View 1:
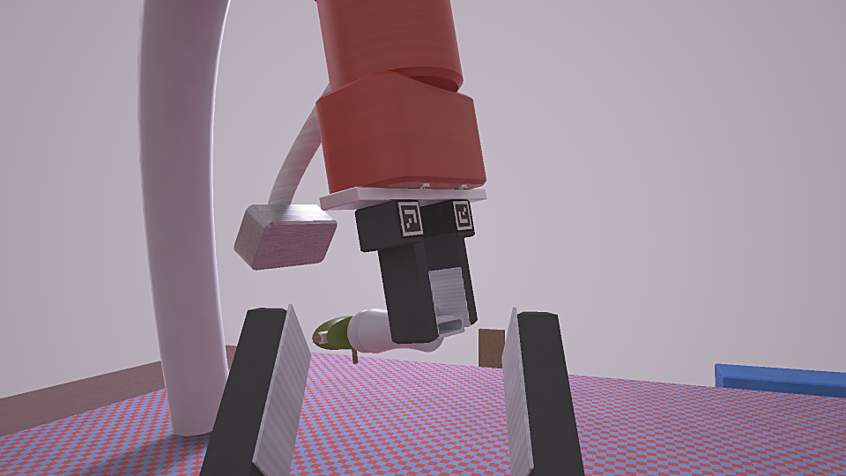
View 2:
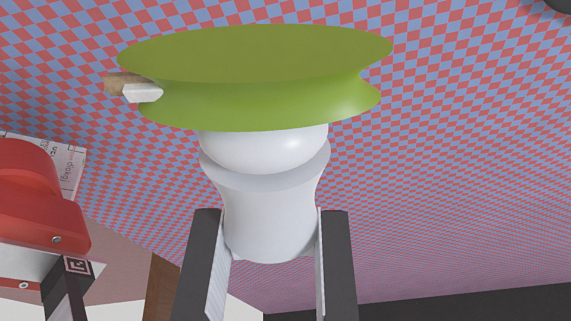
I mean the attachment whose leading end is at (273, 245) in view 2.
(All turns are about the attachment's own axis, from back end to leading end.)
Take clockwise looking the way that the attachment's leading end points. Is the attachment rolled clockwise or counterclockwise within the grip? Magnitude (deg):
Counterclockwise, 5 degrees

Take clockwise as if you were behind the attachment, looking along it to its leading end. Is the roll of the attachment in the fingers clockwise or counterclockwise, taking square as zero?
Counterclockwise
